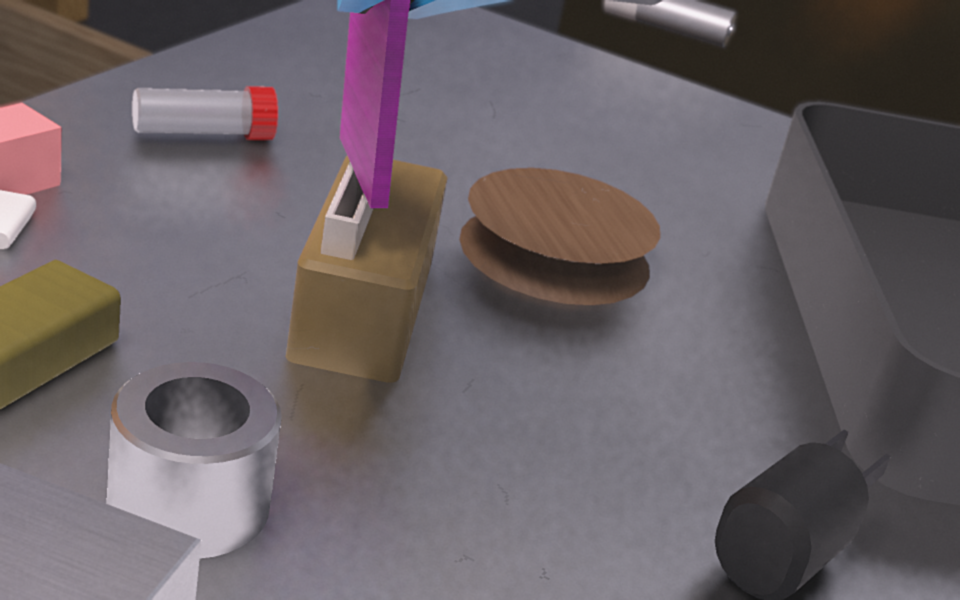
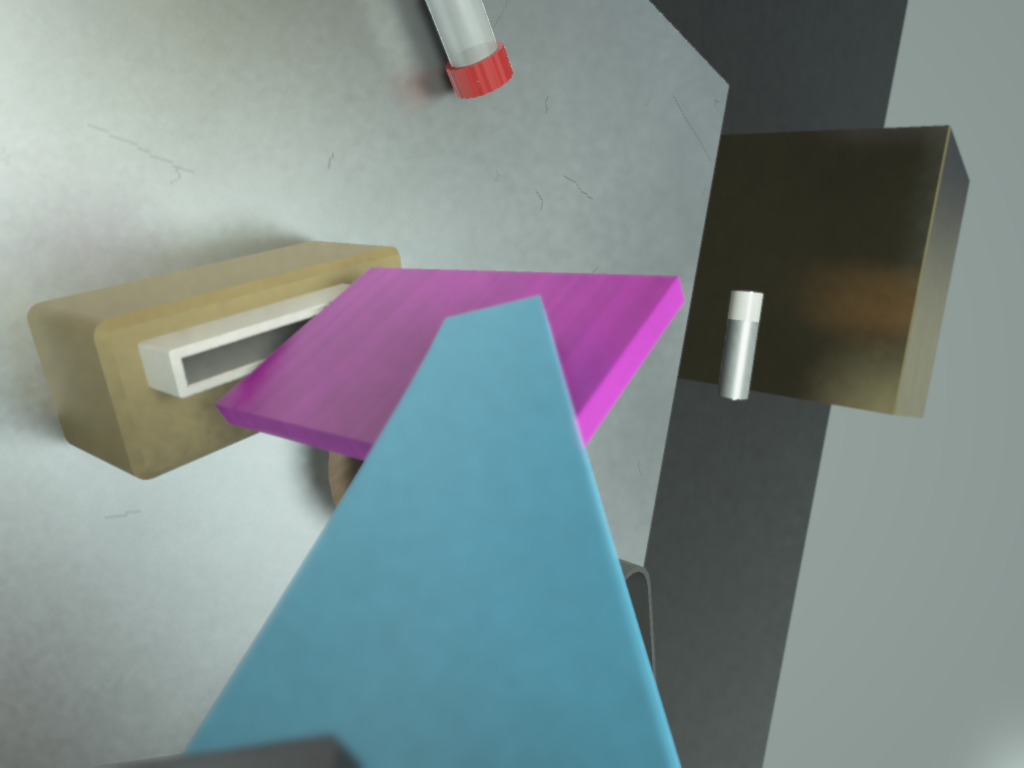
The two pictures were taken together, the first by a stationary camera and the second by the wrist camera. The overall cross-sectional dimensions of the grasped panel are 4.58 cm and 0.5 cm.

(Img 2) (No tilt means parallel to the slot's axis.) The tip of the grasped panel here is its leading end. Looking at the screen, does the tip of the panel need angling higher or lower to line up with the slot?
Higher

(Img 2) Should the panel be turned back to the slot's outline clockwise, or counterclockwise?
clockwise

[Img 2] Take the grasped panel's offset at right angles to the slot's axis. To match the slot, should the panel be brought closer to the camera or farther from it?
Closer

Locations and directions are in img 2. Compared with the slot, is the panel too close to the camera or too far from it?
Too far
